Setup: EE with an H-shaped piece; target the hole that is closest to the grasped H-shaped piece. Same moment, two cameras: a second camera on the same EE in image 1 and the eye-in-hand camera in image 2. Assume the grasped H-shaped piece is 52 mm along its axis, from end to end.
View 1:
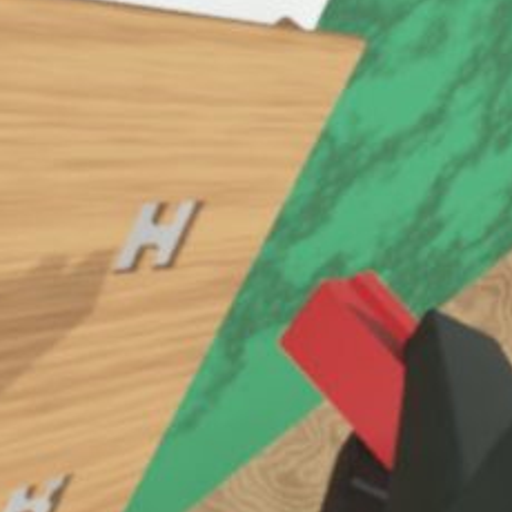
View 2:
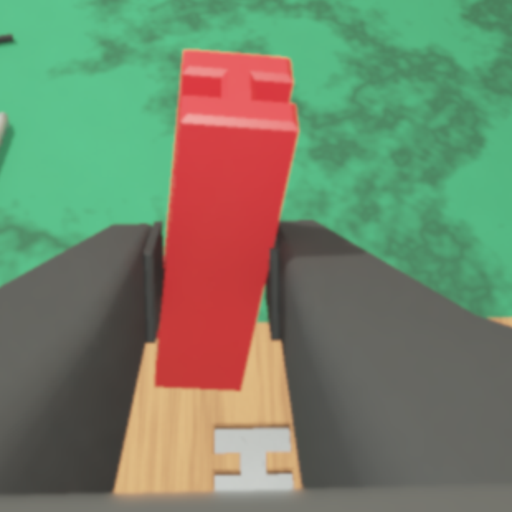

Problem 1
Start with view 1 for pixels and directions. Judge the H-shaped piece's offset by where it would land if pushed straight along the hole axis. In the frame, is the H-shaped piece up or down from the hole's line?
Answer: It's up from the line in the frame.
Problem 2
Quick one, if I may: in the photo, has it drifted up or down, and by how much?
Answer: Up, 9.1 mm
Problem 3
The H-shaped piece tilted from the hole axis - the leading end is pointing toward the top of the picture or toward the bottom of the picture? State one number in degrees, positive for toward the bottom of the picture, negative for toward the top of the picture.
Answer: -5.2
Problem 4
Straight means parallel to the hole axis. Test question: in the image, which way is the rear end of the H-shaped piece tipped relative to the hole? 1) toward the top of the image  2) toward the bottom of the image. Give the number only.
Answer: 2
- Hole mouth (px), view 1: [159, 239]
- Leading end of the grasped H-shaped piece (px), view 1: [322, 304]
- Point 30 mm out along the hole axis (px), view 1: [294, 363]
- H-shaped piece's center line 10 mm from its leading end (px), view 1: [368, 353]
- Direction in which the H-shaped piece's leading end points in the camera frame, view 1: [-0.66, -0.72, 0.19]
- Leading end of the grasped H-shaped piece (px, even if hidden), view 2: [197, 354]
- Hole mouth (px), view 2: [253, 460]
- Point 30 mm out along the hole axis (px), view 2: [253, 366]
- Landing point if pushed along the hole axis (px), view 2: [204, 439]
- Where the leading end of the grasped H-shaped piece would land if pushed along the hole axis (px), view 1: [198, 193]
